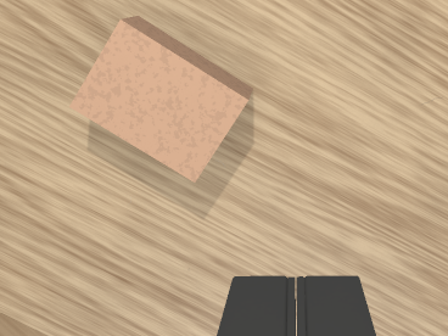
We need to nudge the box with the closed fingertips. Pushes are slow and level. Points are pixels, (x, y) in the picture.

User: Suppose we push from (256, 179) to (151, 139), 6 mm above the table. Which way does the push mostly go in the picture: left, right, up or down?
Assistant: left

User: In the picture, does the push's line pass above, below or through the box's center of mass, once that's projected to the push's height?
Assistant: Below it

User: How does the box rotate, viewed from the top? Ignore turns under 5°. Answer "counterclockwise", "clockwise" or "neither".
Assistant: clockwise
